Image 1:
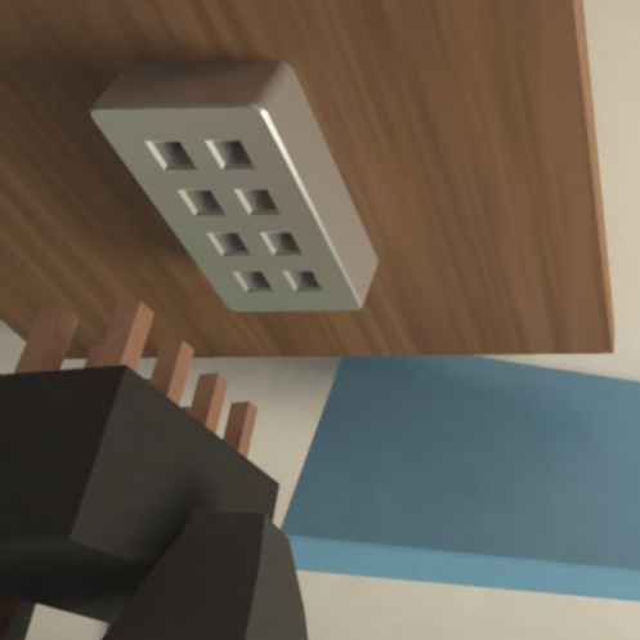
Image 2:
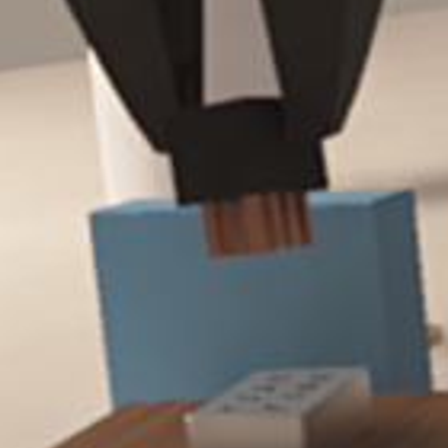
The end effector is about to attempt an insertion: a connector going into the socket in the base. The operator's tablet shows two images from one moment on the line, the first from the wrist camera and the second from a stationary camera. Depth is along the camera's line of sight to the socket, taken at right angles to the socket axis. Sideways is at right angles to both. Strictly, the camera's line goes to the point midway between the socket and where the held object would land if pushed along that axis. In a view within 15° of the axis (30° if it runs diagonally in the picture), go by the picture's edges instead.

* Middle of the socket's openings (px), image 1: (243, 224)
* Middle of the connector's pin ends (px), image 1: (163, 365)
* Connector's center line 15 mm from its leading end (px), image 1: (129, 480)
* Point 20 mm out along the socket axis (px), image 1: (186, 326)
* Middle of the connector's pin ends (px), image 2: (263, 251)
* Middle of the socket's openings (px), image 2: (278, 391)
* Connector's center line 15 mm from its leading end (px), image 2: (251, 170)
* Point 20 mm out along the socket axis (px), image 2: (266, 285)
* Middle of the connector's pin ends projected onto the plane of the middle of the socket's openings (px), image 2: (278, 391)
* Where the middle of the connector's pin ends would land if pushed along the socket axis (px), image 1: (242, 223)

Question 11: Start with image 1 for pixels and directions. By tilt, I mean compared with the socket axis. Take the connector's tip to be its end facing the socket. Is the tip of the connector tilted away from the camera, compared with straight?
No

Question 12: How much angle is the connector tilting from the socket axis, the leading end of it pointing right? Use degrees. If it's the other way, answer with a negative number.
-10

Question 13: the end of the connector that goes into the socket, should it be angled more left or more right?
right

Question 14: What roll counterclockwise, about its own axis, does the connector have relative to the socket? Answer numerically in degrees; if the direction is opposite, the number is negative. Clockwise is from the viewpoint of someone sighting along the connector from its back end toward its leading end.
-1

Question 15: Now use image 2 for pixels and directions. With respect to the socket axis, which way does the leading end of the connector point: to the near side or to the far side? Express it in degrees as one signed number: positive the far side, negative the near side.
-10
